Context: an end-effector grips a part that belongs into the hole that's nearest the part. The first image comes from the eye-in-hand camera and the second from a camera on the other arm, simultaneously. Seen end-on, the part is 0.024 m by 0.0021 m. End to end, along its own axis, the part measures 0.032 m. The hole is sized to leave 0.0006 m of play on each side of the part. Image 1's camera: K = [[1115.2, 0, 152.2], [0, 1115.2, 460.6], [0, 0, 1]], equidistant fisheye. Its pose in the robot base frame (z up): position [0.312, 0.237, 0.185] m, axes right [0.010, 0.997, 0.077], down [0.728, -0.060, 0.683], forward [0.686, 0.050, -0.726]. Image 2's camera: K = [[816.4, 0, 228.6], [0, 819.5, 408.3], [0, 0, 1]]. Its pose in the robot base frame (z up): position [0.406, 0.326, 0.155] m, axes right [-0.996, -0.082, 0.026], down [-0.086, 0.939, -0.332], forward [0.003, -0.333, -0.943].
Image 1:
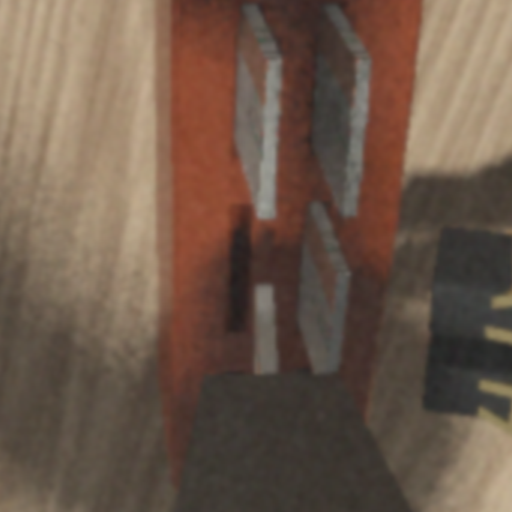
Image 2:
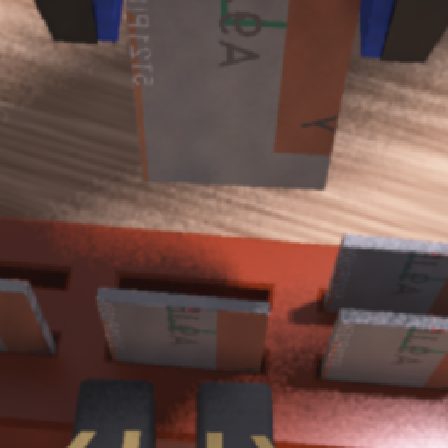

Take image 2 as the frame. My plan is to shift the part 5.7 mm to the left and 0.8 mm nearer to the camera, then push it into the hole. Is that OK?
No. Tilt the part's tail end 7 deg nearer to the camera, pivoting on its leading end. Turn it 2 deg clockwise, as seen from its tail end. Then make that move, and guide it straight in.
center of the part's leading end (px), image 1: (262, 355)
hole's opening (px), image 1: (240, 273)
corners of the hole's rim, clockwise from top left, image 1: (233, 207), (254, 206), (247, 333), (228, 334)
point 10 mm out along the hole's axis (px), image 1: (249, 308)
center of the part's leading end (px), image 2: (233, 180)
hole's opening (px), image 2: (193, 289)
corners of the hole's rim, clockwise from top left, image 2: (119, 274), (270, 287), (268, 305), (116, 291)
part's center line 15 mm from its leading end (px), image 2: (238, 90)
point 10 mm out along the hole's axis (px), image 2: (192, 259)
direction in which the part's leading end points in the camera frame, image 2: [-0.03, 0.45, 0.89]
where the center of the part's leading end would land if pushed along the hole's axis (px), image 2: (228, 285)
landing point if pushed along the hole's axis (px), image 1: (234, 244)

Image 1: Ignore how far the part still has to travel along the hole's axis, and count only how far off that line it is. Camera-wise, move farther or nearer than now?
Farther
